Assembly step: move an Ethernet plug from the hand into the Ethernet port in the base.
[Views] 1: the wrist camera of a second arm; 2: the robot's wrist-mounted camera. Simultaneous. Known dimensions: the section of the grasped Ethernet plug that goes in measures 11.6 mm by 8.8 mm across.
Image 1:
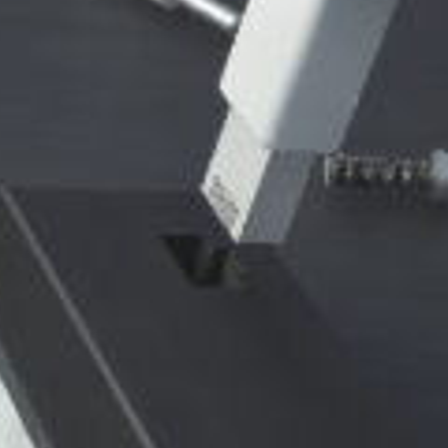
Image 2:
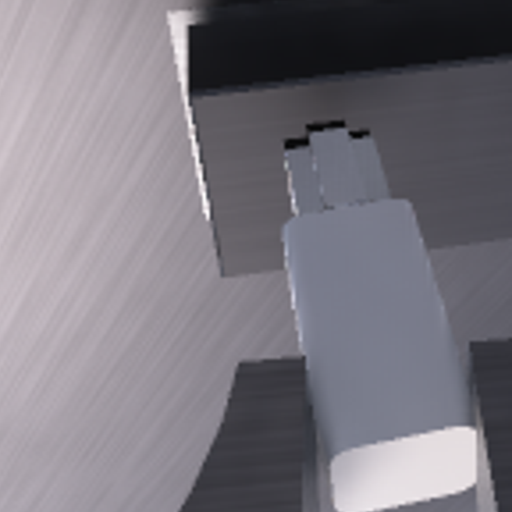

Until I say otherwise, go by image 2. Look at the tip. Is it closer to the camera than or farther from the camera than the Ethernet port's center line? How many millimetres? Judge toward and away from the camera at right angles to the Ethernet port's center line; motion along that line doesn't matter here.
Closer, 4.2 mm
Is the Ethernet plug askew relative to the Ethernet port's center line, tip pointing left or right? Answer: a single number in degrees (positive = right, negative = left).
-3
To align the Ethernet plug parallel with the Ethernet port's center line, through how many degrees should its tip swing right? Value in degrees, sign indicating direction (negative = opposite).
+3
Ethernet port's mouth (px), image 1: (199, 260)
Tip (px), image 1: (240, 217)
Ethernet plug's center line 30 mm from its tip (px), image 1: (315, 16)
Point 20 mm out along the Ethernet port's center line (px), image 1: (240, 125)
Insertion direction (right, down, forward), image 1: [-0.24, 0.89, 0.39]
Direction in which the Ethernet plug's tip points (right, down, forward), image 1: [-0.27, 0.86, 0.43]
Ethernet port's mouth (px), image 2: (328, 153)
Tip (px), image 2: (330, 161)
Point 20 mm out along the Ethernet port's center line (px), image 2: (343, 255)
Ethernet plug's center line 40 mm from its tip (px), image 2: (388, 399)
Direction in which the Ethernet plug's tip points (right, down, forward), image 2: [-0.23, -0.56, 0.79]
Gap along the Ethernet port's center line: 6.5 mm
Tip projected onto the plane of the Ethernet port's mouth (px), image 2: (326, 130)
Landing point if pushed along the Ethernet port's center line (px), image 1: (227, 260)
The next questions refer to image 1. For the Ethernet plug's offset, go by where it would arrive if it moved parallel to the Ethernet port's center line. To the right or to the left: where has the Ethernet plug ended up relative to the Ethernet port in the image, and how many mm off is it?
To the right, 3.5 mm
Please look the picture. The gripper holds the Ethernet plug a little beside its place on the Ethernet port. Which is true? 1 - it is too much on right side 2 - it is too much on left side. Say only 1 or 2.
1
